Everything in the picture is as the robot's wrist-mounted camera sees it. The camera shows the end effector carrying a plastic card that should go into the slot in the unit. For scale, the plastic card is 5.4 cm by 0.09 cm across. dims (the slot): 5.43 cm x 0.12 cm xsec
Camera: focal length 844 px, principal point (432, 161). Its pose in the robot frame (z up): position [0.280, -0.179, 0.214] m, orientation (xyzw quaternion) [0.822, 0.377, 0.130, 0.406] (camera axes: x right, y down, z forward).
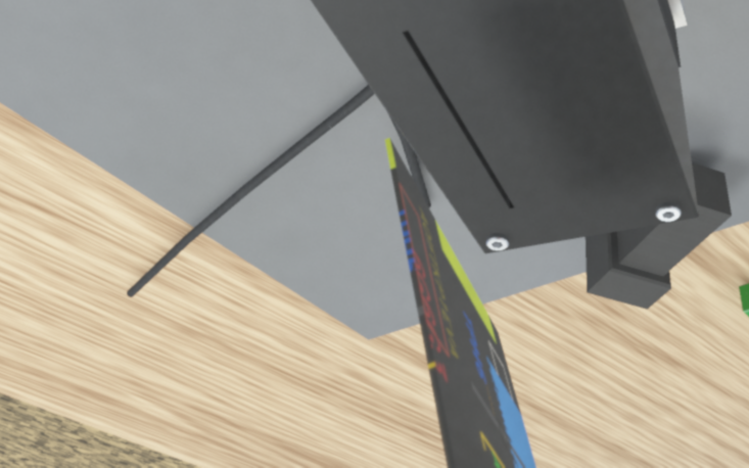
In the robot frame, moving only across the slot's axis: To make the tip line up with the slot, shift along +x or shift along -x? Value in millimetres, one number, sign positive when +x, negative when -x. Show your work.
Move right ≈ 1.1 mm, along [0.71, 0.70, 0.00]
Move farther from the camera ≈ -0.4 mm, along [0.70, -0.71, 0.00]
x: 1.1 × 0.71 + -0.4 × 0.7 = 0.5 mm
Answer: +0.5
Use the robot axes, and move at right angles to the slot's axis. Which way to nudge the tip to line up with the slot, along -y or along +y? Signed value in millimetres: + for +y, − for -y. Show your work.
Move right ≈ 1.1 mm, along [0.71, 0.70, 0.00]
Move farther from the camera ≈ -0.4 mm, along [0.70, -0.71, 0.00]
y: 1.1 × 0.7 + -0.4 × -0.71 = 1.1 mm
Answer: +1.1
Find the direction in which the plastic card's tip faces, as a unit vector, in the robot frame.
[-0.02, -0.32, -0.95]
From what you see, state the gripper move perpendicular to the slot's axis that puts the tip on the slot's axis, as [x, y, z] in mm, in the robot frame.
[0.5, 1.0, 0.0]
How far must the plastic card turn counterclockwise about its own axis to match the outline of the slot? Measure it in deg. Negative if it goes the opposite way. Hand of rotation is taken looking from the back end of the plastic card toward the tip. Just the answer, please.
+3
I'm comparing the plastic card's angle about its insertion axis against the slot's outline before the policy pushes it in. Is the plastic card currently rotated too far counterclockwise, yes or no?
No.
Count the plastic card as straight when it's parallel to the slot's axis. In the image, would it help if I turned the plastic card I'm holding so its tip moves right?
Yes
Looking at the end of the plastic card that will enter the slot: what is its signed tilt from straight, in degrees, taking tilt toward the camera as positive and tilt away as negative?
-13°
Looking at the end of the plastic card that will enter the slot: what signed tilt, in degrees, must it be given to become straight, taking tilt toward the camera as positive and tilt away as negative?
13°
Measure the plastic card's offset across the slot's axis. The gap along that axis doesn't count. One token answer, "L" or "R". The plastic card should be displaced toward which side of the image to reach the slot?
R
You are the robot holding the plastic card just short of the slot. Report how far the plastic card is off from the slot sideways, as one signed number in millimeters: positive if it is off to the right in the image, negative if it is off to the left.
-1.1 mm
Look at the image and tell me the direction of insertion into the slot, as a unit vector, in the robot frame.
[0.00, 0.00, -1.00]
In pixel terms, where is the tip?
(447, 245)
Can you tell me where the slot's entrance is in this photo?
(464, 129)
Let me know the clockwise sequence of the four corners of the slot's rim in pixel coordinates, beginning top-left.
(404, 36), (410, 34), (513, 204), (507, 205)
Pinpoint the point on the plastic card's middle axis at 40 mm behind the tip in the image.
(496, 442)
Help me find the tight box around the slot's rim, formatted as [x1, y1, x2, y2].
[404, 34, 513, 205]
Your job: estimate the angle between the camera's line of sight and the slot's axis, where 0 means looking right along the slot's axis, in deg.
48°
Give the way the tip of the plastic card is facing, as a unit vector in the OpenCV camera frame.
[-0.16, -0.61, 0.77]
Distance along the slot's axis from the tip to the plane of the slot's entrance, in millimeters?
27.7 mm
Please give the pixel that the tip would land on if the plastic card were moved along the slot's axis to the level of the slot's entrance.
(458, 130)
